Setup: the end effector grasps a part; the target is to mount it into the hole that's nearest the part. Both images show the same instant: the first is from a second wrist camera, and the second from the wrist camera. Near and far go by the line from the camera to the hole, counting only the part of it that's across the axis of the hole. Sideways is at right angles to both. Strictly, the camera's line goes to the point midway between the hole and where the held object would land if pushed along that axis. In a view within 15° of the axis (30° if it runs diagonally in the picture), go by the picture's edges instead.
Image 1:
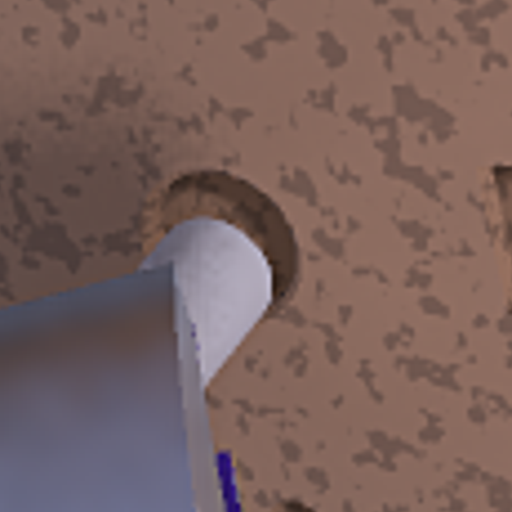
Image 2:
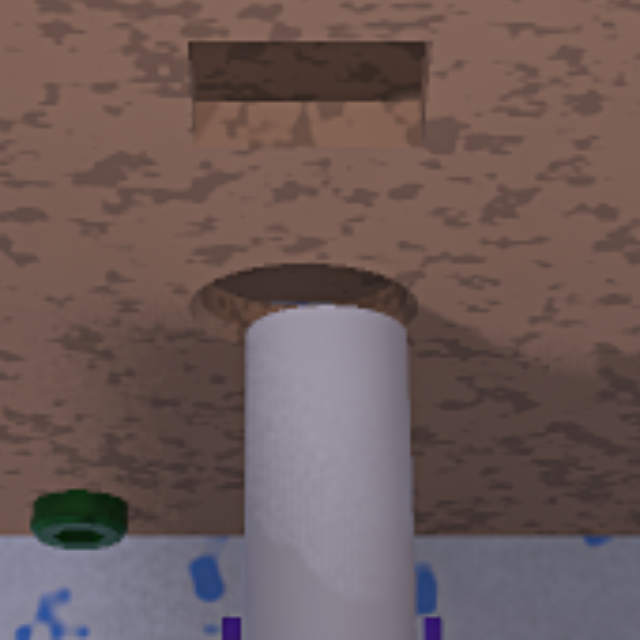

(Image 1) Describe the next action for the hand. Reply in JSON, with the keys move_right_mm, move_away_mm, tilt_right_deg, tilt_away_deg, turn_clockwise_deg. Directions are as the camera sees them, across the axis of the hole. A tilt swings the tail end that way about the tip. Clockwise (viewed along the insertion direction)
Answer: {"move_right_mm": -0.8, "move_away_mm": -0.7, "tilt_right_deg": 0, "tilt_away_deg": 0, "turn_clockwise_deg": 0}
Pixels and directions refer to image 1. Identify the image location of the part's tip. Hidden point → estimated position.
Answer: (215, 273)
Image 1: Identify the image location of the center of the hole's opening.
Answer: (219, 247)
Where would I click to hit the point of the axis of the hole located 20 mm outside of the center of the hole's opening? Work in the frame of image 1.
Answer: (77, 417)
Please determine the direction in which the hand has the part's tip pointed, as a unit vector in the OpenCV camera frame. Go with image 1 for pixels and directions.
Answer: [0.46, -0.57, 0.68]
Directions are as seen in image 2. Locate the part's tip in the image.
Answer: (326, 336)
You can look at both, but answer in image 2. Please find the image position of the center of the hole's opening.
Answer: (303, 308)
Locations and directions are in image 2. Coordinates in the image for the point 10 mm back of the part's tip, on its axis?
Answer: (329, 558)
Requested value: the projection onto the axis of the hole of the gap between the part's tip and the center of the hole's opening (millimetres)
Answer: 1
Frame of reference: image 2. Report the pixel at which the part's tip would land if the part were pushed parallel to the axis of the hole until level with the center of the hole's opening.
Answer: (326, 308)
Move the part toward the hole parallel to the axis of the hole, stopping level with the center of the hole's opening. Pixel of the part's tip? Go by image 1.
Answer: (224, 262)
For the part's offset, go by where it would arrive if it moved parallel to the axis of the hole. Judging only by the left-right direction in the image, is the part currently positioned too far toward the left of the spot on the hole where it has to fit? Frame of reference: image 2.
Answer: No
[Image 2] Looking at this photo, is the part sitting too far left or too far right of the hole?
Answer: It's sitting too far right.
